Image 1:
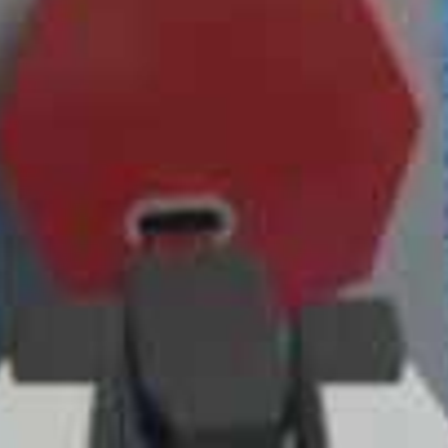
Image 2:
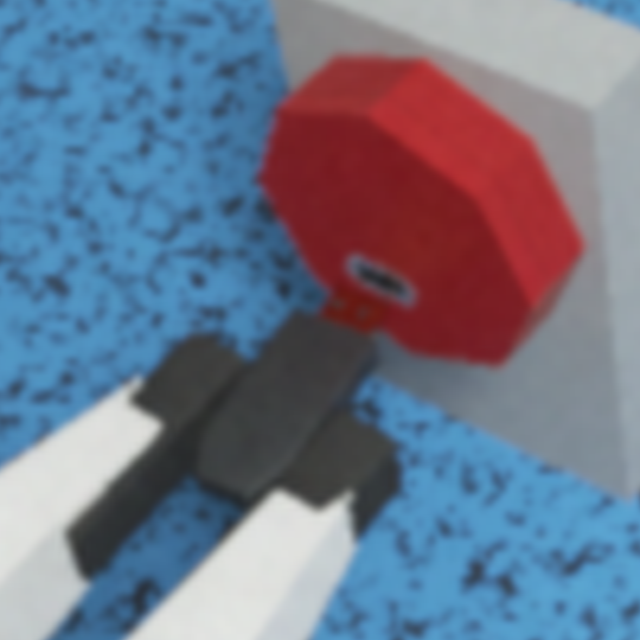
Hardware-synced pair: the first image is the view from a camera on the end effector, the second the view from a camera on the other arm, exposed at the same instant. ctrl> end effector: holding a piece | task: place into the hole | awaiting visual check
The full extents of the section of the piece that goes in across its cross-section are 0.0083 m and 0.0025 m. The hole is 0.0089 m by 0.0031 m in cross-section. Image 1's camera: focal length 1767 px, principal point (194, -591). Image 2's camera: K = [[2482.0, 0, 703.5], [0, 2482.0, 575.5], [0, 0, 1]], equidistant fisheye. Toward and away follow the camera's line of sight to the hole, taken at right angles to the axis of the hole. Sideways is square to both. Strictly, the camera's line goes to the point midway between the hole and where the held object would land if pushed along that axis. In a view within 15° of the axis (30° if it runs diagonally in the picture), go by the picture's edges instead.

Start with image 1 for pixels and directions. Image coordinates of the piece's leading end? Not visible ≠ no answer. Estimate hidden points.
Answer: (177, 242)
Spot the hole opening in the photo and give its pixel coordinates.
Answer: (179, 224)
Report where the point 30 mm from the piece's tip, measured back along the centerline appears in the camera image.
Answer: (217, 409)
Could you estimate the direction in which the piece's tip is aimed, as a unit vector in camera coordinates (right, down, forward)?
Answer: [-0.12, 0.00, 0.99]
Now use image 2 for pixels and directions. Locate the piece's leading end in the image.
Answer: (363, 297)
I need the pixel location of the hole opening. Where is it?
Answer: (380, 279)
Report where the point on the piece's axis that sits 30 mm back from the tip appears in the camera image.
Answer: (244, 462)
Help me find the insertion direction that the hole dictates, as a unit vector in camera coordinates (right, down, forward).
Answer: [0.54, -0.69, 0.48]
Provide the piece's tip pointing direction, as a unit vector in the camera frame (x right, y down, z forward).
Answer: [0.43, -0.74, 0.51]
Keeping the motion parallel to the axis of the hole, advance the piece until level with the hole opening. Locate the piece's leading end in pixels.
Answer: (379, 280)
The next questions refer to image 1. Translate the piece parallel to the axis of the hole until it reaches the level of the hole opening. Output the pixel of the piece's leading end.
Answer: (178, 226)
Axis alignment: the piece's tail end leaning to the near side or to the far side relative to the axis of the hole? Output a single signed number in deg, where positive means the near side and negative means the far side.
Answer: 0
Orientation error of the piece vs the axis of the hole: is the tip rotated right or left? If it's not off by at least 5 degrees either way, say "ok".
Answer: left
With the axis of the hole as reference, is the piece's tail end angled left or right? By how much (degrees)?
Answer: right, 7 degrees
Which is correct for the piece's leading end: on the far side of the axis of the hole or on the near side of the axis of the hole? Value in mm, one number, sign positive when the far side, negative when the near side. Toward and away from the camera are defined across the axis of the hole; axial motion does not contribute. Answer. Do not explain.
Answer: 0
